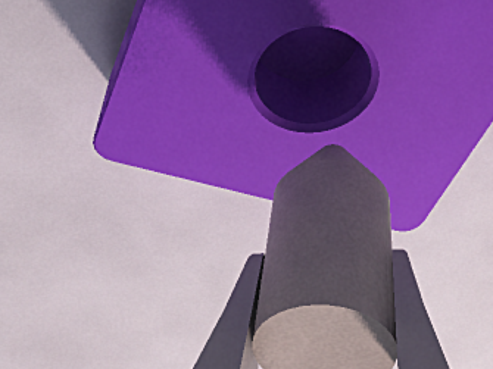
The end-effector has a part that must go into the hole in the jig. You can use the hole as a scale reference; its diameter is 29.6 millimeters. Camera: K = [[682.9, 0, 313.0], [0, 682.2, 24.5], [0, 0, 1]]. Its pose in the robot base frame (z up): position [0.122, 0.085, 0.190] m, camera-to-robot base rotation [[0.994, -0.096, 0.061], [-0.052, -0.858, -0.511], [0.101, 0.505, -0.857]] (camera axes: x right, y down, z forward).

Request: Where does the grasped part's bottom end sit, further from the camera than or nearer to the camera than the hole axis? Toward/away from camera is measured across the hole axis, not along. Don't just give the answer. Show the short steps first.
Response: Tip at (333, 155), hole at (314, 81)
Gap along the axis ≈ 8.1 mm
Pushed straight in, it lands at (329, 134)
Its miss has a component of 55.6 px further from the camera
Scale that way ≈ 3.11 px/mm
Offset = 55.6 / 3.11 = 17.9 mm
So: further
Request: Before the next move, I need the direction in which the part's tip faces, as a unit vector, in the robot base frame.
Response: [0.16, 0.01, -0.99]
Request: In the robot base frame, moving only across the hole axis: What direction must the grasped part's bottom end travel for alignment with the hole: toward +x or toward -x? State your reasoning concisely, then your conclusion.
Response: Move to the right ≈ -1.4 mm, along [1.00, 0.10, 0.00]
Move further from the camera ≈ -17.9 mm, along [0.10, -1.00, 0.00]
x: -1.4 × 1.0 + -17.9 × 0.1 = -3.2 mm
So: -x
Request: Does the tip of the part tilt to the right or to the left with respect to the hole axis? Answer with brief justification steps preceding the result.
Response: Tip at (333, 155)
50 mm back along its center line: (325, 335)
If it were straight, that would be at (366, 331)
The difference has a component of 41.5 px to the left
At about 5.28 px/mm, that's 41.5 / 5.28 = 7.9 mm
Its rear end leans asin(7.9 / 50) = 9° that way, so its tip points to the right
So: right
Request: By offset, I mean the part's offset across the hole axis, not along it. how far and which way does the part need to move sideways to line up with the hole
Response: 1.4 mm left
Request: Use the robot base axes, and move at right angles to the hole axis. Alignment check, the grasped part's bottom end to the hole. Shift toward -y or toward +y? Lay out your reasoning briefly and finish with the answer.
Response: Move to the right ≈ -1.4 mm, along [1.00, 0.10, 0.00]
Move further from the camera ≈ -17.9 mm, along [0.10, -1.00, 0.00]
y: -1.4 × 0.1 + -17.9 × -1.0 = 17.8 mm
So: +y
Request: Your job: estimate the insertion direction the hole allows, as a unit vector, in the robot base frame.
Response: [0.00, 0.00, -1.00]
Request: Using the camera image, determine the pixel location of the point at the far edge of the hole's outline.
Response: (322, 126)
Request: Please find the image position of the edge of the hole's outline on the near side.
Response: (304, 31)
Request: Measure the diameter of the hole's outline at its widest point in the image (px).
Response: 118
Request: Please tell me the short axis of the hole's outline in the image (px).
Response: 96
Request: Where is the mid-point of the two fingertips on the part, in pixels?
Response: (328, 258)
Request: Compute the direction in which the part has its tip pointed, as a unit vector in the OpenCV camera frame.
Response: [0.06, -0.52, 0.85]
